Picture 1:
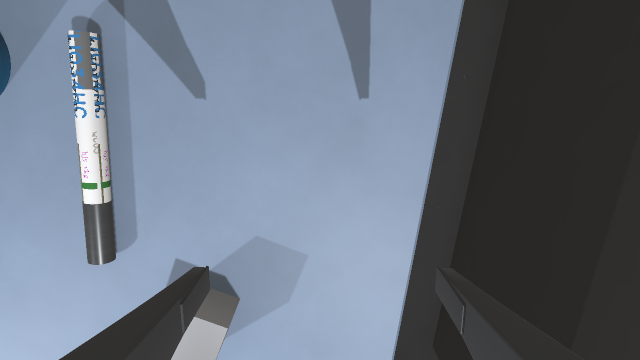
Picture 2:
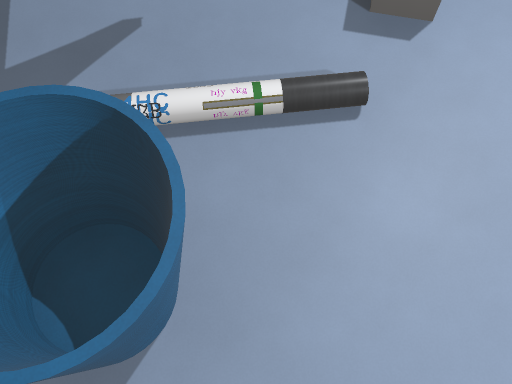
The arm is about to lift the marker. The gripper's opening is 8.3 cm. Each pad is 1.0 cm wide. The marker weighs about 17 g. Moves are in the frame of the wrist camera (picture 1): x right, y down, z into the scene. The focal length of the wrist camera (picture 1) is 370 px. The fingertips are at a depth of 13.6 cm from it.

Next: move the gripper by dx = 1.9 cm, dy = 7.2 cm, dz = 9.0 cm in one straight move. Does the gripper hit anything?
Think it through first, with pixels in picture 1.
Path of the gripper's tip: (322, 278) to (352, 356)
Height above the table: 10.8 cm to 3.5 cm
Nothing is in the way.
Answer: No.
